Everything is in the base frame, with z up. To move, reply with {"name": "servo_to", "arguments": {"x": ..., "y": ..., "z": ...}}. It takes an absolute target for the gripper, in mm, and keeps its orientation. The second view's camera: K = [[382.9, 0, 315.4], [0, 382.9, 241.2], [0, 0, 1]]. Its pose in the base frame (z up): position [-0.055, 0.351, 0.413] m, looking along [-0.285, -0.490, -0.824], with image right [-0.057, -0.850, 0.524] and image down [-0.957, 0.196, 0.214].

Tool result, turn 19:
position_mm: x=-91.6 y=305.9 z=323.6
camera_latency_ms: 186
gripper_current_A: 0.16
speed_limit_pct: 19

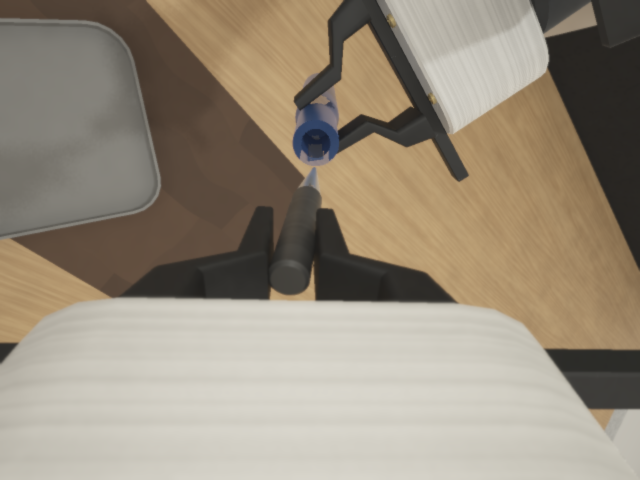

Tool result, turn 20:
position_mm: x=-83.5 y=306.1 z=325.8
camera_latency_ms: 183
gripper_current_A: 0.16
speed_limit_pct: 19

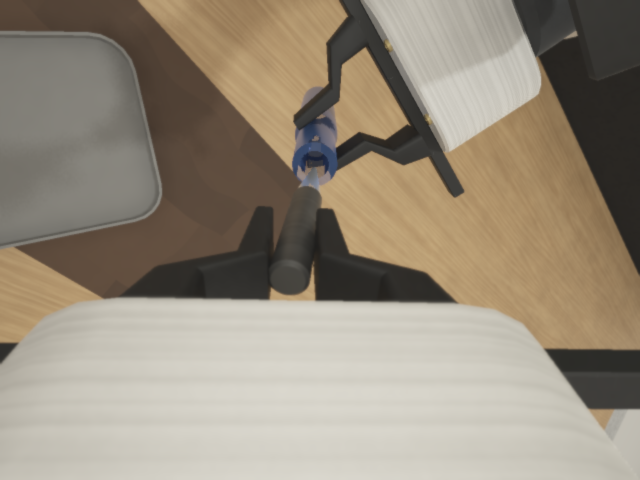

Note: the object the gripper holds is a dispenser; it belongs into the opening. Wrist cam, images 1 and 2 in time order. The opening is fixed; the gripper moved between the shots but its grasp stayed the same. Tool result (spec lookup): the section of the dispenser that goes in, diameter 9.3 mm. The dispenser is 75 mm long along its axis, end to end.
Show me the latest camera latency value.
183 ms

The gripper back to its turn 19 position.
{"name": "servo_to", "arguments": {"x": -91.6, "y": 305.9, "z": 323.6}}

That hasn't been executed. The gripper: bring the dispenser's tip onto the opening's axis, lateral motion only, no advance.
{"name": "servo_to", "arguments": {"x": -82.0, "y": 306.1, "z": 326.2}}
